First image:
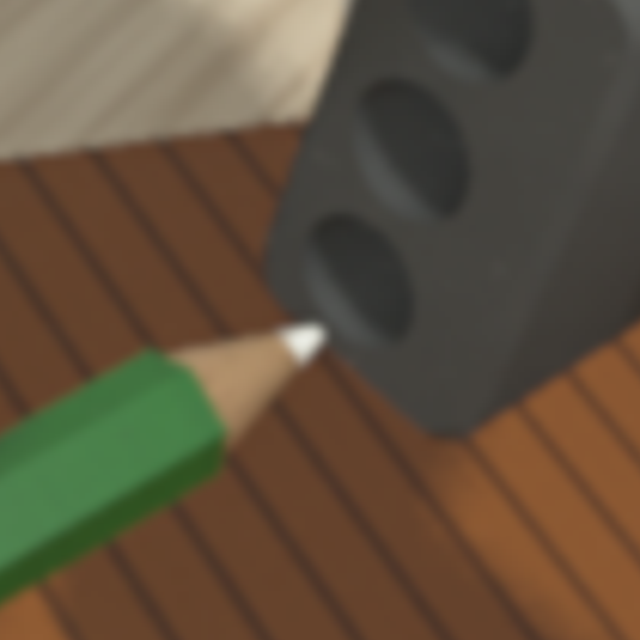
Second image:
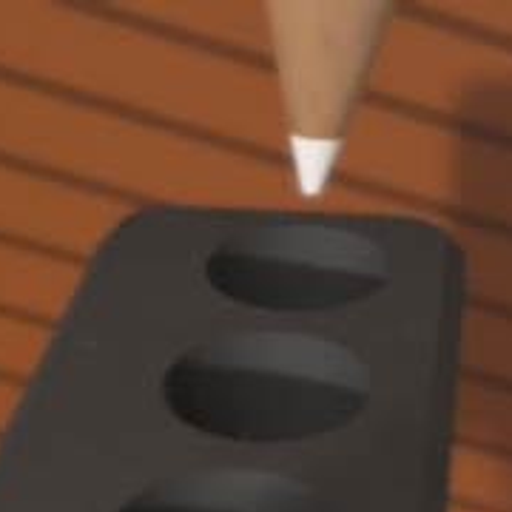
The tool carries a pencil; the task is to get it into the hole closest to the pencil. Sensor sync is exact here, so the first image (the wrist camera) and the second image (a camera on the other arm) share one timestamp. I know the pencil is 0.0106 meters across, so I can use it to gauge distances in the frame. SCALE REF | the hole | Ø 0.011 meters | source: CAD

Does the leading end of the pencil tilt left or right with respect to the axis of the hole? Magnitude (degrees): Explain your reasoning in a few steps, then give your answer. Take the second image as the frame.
Leading end at x=311, y=191
10 mm back along its center line: x=328, y=9
If it were straight, that would be at x=313, y=14
The difference has a component of 15.4 px right
At about 18.08 px/mm, that's 15.4 / 18.08 = 0.9 mm
Its back end leans asin(0.9 / 10) = 5° that way, so its leading end points left
So: 5° left
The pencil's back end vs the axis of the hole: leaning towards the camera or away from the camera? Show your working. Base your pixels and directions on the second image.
If it were straight, the pencil would be seen about 67° from end-on
It's seen about 74° from end-on
Its back end leans 74 - 67 = 7° away from the camera, so its leading end points towards the camera
So: away
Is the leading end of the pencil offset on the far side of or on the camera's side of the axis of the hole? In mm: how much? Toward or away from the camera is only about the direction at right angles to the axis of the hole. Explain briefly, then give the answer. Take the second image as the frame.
The second image: leading end at x=311, y=191, hole at x=298, y=266
The first image: leading end at x=317, y=333, hole at x=358, y=281
Let g be the gap along the axis, d the offset away from the second image's camera, and s the offset to the right in the second image
s ≈ 0.7 mm
In the second image it looks 4.3 mm out along the axis: 0.9 g + 0.44 d = 4.3
In the first image it looks 1.8 mm across the axis (down is positive): 0.56 d - 0.83 s = 1.8
Solving: g = 2.7 mm, d = 4.3 mm
So: 4.3 mm to the far side
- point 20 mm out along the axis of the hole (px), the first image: x=174, y=389
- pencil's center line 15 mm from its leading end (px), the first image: x=166, y=422
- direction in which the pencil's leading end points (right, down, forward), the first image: [0.77, -0.48, 0.42]
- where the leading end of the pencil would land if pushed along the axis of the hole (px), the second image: x=311, y=234
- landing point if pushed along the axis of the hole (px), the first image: x=340, y=319
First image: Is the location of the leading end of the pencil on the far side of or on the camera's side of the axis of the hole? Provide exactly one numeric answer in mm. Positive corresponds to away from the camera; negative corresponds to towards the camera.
4.0
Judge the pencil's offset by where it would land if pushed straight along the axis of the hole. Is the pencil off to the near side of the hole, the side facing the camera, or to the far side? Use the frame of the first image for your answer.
far
